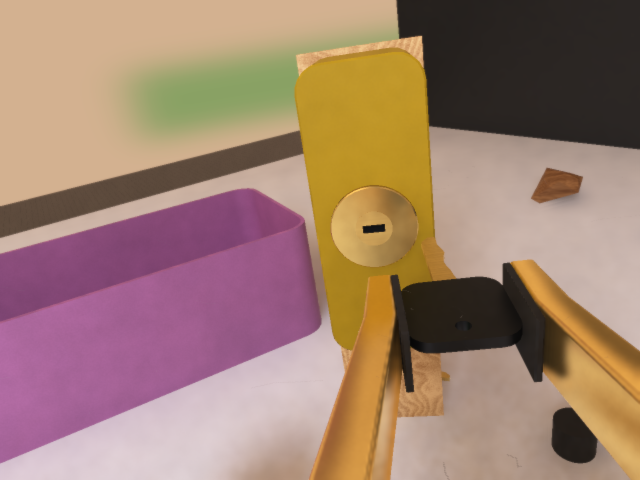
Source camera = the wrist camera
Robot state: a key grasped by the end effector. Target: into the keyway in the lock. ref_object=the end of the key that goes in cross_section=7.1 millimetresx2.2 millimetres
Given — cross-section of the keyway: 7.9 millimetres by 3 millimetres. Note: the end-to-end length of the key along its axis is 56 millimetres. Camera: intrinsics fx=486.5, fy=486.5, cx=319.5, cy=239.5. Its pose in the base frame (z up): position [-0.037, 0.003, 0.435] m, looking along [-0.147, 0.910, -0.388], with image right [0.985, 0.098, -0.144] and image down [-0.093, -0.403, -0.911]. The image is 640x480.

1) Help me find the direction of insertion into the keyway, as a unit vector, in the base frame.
[0.00, 1.00, 0.00]
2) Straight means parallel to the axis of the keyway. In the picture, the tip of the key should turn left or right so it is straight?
right
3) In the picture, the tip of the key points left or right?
left
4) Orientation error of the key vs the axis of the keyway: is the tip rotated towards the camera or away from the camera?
towards
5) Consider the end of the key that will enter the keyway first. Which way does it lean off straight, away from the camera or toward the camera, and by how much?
Toward the camera, 2°
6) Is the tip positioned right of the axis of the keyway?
yes
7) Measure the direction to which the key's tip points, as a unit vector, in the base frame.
[-0.04, 1.00, 0.04]
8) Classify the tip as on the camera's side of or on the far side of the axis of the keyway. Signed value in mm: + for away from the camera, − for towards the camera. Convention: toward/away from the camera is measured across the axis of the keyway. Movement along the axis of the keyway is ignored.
4.1
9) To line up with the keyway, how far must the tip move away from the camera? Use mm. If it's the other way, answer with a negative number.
-4.1
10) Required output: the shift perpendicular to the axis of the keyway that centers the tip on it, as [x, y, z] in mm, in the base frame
[-18.8, 0.0, 3.2]
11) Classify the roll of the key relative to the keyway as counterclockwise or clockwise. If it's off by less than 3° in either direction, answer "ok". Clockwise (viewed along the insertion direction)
ok
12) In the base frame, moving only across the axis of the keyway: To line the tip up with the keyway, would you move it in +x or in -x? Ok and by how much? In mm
18.8 mm -x
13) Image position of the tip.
[430, 240]
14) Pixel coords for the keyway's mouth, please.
[373, 228]
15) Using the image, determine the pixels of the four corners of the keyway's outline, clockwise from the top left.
[362, 226], [384, 223], [385, 231], [363, 233]
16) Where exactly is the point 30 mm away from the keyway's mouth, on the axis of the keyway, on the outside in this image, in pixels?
[374, 267]
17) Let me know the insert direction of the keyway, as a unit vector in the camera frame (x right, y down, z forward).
[0.10, -0.40, 0.91]
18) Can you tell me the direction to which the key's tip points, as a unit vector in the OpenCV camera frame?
[0.05, -0.44, 0.90]
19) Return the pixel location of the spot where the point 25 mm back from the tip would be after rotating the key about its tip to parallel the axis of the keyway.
[440, 274]
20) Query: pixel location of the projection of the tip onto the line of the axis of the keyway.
[374, 236]
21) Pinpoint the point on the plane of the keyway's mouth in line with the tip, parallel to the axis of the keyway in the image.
[428, 232]
